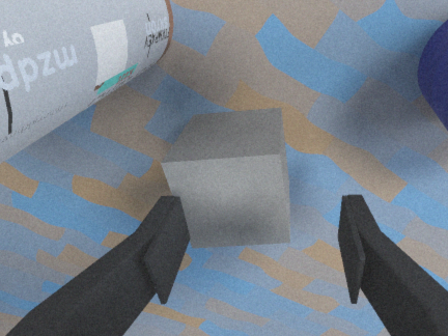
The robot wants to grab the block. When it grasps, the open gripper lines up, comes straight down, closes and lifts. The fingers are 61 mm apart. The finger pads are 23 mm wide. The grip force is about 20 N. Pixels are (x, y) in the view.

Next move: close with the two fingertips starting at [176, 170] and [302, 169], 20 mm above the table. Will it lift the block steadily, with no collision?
Yes.
